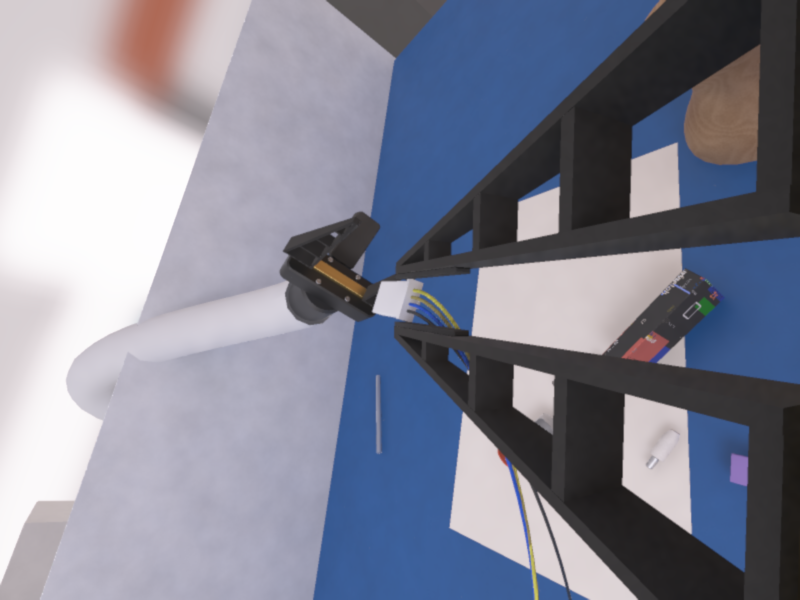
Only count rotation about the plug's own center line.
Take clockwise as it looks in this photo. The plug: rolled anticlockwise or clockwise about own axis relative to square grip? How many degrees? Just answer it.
16.0 degrees clockwise
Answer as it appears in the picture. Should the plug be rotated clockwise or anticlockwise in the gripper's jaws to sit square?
Anticlockwise
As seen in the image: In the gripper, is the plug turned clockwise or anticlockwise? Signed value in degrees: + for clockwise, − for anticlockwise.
16.0
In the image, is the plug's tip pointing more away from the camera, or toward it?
Away
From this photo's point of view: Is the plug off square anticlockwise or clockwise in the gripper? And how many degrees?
16.0 degrees clockwise
